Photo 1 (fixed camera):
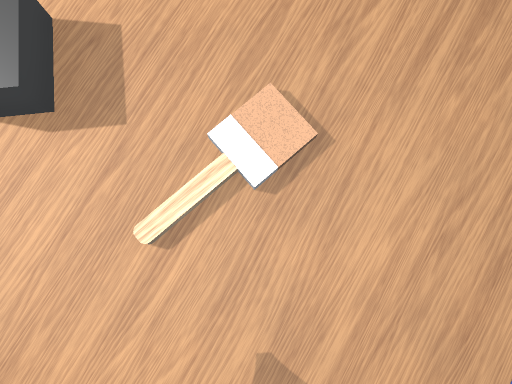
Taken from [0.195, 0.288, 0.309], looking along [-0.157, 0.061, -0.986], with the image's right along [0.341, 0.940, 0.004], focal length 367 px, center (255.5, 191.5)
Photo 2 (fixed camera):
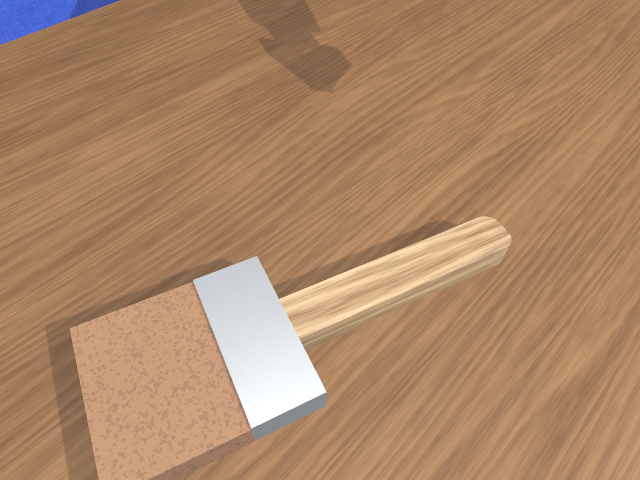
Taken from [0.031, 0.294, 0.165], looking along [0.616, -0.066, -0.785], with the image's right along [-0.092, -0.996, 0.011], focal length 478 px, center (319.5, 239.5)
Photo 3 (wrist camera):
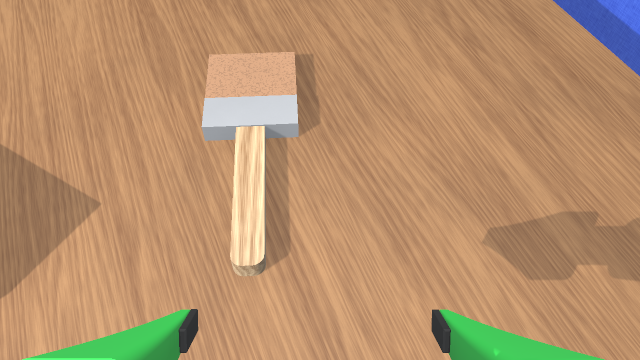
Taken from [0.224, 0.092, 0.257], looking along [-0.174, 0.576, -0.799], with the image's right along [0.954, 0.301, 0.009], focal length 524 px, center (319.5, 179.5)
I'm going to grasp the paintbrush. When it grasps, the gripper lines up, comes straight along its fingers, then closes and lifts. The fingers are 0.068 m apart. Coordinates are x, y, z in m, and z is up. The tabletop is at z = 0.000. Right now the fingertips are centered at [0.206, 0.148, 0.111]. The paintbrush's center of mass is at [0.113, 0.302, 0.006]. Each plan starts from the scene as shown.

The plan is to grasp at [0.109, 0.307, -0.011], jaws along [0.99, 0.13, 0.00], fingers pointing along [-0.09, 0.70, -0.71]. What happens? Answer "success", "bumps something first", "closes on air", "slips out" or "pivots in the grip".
bumps something first

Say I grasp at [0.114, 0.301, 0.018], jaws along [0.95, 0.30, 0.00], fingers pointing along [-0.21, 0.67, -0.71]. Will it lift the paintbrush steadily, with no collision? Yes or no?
No

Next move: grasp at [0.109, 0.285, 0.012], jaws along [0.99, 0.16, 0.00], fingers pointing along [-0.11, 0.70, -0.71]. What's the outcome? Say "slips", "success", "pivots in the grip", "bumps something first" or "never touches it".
success

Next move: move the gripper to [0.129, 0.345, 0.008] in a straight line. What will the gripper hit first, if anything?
The paintbrush

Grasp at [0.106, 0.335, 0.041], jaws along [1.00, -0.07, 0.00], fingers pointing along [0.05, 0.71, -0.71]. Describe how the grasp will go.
The fingers miss it, and close on air.

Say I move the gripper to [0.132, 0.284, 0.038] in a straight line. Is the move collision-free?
Yes
